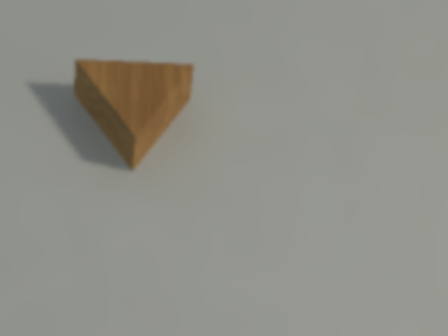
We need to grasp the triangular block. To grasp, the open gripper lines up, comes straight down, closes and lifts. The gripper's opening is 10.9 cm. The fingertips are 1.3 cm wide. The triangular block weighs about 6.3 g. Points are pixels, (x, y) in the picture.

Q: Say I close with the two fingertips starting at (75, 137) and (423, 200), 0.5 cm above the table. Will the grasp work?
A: No.
